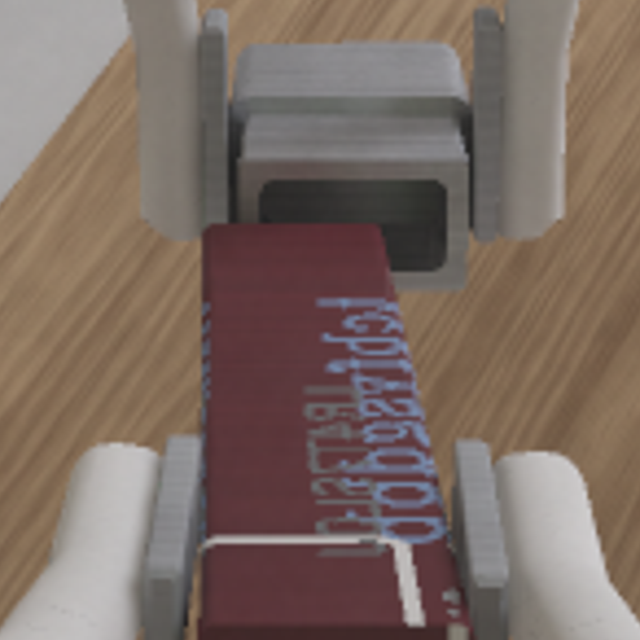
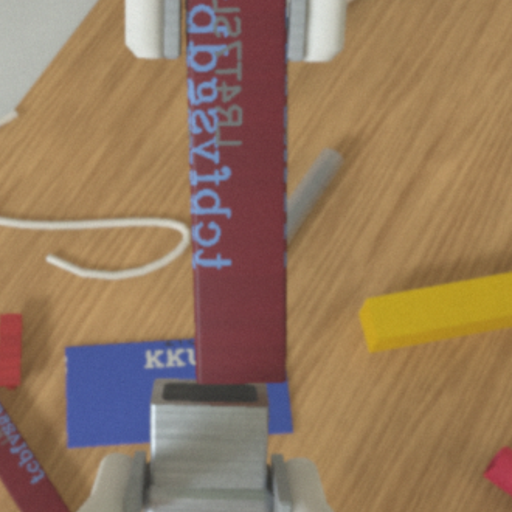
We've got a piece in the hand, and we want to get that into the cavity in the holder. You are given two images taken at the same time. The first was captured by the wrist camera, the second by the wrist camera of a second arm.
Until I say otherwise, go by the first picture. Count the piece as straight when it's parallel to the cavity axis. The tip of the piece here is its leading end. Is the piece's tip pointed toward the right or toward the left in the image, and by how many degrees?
Toward the left, 2°
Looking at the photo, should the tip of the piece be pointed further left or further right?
It should be pointed further right.
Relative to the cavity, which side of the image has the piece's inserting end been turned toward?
Left
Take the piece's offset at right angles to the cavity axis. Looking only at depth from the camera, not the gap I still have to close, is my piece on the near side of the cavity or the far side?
It's on the far side.
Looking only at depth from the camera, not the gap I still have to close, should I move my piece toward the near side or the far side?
Toward the near side.
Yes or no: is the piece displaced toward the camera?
No
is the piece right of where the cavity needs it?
no
